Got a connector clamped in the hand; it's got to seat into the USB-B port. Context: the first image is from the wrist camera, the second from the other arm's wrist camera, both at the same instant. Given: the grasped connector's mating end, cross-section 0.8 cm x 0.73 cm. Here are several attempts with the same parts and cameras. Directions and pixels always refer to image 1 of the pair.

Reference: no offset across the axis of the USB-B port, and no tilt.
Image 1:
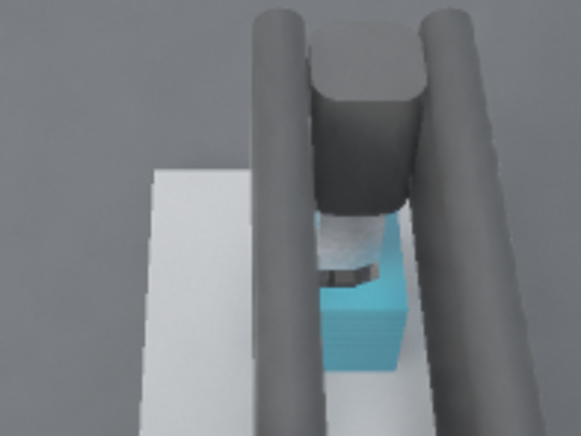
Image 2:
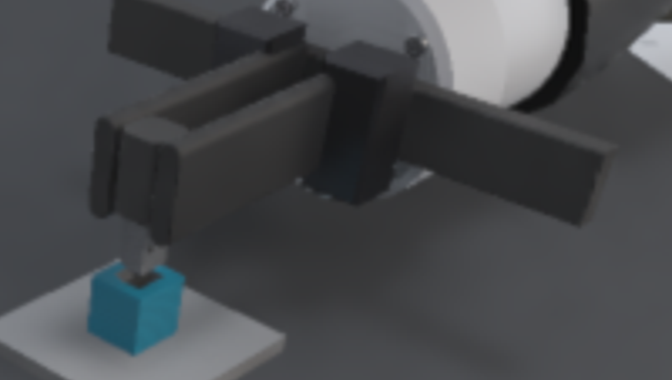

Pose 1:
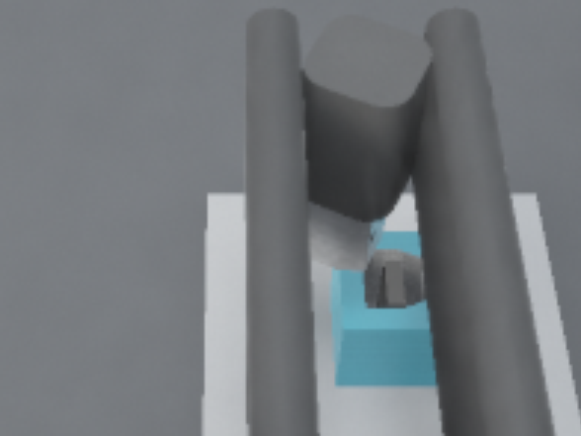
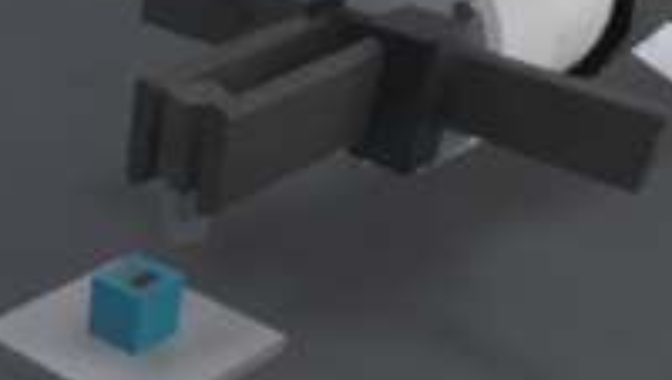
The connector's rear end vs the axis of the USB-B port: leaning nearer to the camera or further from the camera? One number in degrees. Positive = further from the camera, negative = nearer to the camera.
0

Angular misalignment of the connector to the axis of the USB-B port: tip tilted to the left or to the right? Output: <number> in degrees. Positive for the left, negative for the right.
0
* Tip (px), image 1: (344, 243)
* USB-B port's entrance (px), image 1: (395, 278)
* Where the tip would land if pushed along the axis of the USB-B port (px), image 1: (337, 299)

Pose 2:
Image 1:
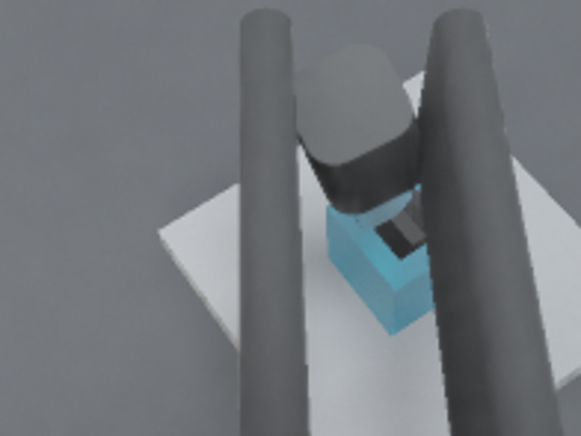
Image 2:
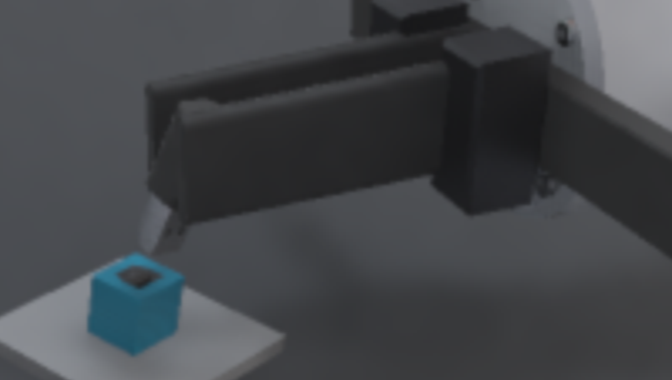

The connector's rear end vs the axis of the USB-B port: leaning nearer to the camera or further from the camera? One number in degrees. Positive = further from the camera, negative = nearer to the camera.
-14

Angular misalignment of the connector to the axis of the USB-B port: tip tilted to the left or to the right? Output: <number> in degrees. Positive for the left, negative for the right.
-5
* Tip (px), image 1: (374, 191)
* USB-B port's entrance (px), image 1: (404, 219)
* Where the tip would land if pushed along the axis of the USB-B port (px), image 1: (372, 229)

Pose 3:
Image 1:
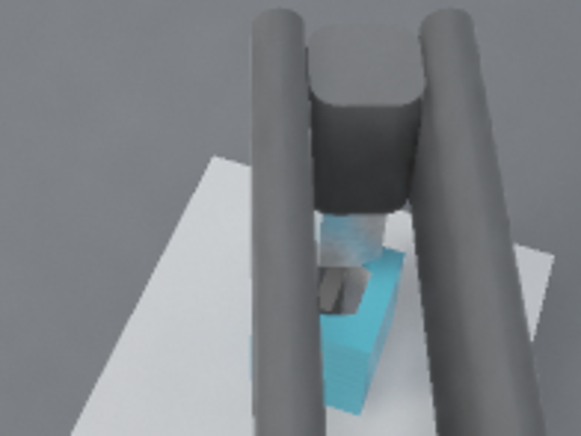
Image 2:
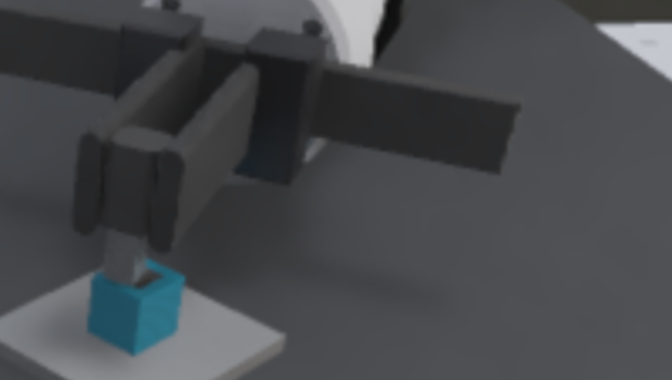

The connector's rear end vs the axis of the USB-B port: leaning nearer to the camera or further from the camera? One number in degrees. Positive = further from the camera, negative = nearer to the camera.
-3

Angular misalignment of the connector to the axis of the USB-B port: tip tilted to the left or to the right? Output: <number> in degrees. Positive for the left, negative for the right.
-1
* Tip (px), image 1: (347, 238)
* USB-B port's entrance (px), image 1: (330, 283)
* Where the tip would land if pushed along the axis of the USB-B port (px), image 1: (346, 249)

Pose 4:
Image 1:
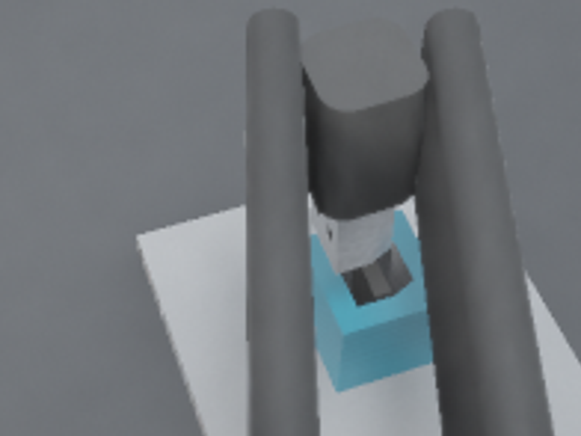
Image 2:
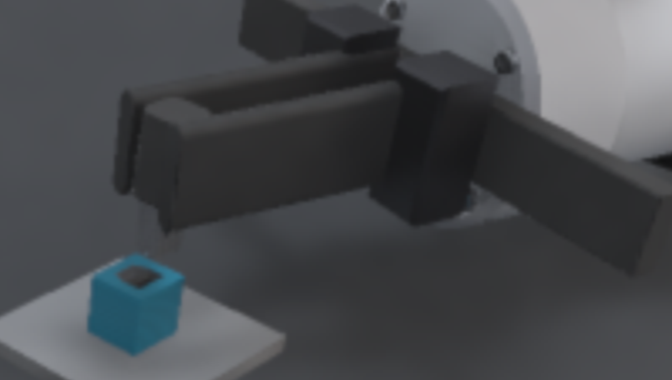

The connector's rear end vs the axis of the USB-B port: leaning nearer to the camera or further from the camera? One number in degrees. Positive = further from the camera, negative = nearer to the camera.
-2

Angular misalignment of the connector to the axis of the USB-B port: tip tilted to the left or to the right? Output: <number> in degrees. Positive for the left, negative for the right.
-2
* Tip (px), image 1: (352, 239)
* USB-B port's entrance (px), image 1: (373, 269)
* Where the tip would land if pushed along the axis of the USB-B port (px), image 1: (347, 277)
